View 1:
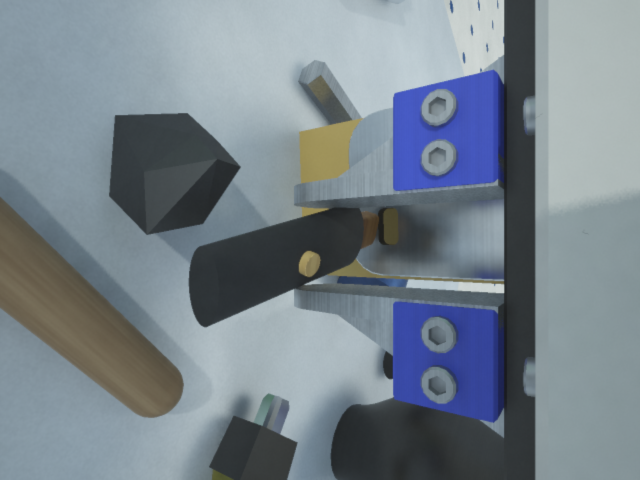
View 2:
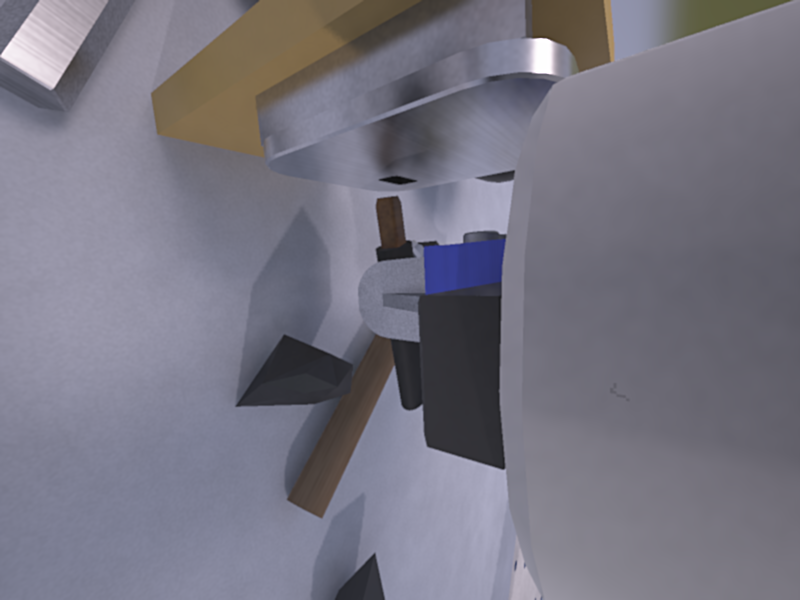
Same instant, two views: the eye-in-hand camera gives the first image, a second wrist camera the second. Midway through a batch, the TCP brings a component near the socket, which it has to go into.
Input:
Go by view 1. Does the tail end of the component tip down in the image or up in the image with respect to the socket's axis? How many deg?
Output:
9° down
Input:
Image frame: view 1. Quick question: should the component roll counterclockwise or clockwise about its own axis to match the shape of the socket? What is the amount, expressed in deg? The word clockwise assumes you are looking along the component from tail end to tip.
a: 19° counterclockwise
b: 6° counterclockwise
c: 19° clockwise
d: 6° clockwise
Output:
a
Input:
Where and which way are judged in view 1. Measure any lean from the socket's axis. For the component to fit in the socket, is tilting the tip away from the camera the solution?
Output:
Yes
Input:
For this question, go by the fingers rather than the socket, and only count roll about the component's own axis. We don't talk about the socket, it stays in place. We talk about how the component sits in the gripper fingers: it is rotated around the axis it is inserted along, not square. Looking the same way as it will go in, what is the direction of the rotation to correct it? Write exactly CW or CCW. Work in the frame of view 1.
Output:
CCW
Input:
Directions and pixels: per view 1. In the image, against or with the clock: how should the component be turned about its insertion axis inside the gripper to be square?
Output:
against the clock
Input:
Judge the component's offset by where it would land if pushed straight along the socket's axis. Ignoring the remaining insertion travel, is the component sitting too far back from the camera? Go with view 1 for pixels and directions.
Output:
Yes.
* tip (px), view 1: (371, 226)
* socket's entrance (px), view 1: (387, 226)
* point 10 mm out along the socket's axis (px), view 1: (371, 227)
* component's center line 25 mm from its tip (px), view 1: (318, 246)
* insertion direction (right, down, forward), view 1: [0.58, -0.06, 0.81]
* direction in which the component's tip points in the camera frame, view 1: [0.60, -0.22, 0.77]
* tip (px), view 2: (387, 196)
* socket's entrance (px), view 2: (398, 180)
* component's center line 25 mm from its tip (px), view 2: (400, 291)
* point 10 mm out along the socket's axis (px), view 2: (401, 222)
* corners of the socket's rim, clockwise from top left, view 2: (375, 179), (396, 174), (420, 181), (400, 185)
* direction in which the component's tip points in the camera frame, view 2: [-0.13, -0.95, -0.28]
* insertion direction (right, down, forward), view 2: [-0.07, -0.99, -0.13]
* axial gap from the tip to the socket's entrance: 3.4 mm
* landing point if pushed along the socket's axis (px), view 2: (386, 183)
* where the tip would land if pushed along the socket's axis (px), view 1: (376, 226)
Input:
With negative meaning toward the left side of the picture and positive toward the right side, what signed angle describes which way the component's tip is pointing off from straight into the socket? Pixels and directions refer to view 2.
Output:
-4°
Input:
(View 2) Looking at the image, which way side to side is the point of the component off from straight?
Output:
Left
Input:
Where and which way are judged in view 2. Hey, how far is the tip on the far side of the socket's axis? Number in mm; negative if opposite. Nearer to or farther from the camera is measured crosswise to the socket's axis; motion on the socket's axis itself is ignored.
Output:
2.0
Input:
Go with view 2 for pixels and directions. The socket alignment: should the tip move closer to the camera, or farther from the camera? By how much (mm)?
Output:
2.0 mm closer
